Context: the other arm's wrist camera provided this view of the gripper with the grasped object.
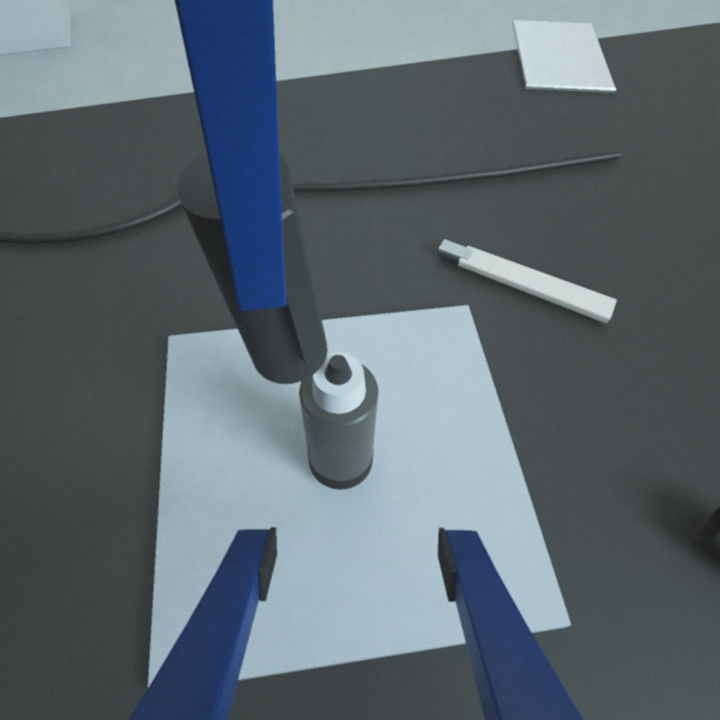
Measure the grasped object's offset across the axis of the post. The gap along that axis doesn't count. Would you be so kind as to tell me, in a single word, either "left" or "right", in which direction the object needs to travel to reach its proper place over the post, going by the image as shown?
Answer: right
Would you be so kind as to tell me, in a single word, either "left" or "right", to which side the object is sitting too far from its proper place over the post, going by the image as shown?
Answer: left
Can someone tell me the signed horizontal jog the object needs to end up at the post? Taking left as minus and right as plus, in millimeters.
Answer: +10.3 mm
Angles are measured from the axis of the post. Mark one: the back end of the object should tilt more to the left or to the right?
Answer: right
